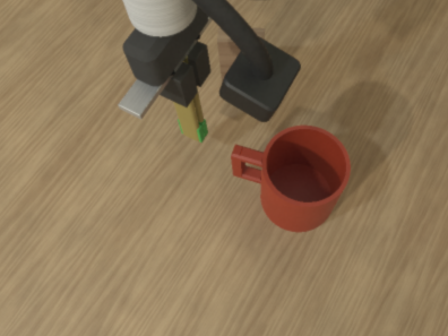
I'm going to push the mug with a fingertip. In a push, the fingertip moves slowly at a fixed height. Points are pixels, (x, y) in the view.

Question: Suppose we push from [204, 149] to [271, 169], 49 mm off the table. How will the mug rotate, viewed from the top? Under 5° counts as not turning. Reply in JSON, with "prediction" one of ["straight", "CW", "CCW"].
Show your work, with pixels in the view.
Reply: In the view, it goes mostly right.
The center of mass is at [293, 181]. Projected to the push's height, it's at [295, 176].
The push's line passes through the center of mass.
Pushing right, through the center of mass, slides it with almost no turn.
Answer: {"prediction": "straight"}
